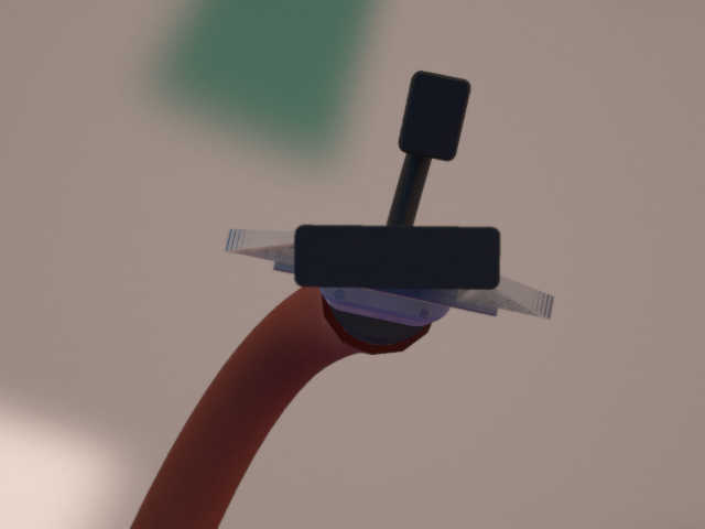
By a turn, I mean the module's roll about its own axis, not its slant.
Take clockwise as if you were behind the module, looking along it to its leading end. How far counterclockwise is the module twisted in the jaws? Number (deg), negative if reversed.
-11

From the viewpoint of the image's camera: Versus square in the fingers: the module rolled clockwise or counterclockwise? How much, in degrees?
Counterclockwise, 11°

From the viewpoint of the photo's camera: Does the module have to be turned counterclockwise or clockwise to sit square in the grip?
Clockwise

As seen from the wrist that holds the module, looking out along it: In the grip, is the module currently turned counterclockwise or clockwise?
Clockwise
